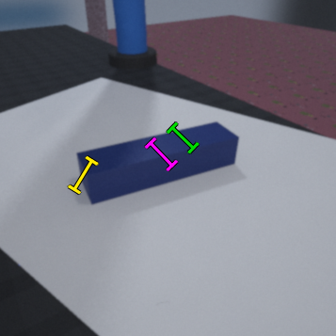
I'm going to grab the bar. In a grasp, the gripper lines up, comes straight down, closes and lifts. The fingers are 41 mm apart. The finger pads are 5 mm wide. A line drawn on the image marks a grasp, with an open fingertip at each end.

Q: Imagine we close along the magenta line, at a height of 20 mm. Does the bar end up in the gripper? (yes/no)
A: yes
